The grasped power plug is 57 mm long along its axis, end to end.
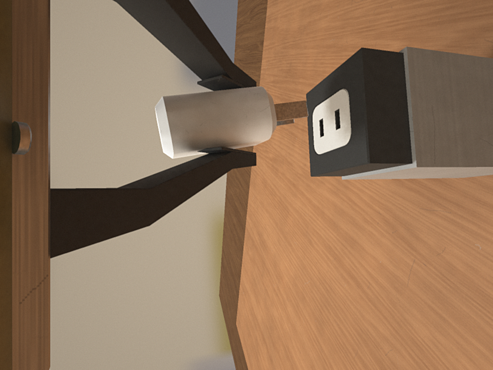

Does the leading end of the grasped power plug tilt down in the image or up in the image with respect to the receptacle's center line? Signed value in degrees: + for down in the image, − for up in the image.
-9

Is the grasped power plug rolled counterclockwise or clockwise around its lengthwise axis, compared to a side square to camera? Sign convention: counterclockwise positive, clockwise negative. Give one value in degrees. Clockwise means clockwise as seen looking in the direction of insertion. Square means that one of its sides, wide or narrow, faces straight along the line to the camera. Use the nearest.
10

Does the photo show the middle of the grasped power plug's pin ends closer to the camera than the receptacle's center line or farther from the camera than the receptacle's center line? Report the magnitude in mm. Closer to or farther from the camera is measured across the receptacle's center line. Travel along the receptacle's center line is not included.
closer, 0.3 mm

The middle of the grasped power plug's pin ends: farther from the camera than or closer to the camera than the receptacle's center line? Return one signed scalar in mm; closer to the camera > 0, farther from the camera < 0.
0.3

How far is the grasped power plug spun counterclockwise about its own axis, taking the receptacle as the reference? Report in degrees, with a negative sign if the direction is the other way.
-5

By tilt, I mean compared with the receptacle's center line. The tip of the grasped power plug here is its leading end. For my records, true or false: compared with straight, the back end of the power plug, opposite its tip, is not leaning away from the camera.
True

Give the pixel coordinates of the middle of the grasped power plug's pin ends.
(299, 112)

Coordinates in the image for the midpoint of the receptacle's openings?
(329, 123)

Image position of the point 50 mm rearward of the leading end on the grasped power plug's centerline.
(178, 128)

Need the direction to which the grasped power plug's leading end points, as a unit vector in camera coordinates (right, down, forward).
[0.94, -0.19, 0.27]

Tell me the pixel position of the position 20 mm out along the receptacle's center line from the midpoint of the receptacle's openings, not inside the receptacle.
(286, 122)

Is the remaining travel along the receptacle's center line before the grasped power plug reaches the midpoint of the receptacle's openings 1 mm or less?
no

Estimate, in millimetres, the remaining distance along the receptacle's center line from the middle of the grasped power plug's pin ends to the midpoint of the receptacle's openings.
14.6 mm

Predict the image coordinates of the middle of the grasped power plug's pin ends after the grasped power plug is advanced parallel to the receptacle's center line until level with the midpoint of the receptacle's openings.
(330, 114)

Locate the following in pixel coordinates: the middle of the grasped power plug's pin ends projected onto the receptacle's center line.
(298, 122)
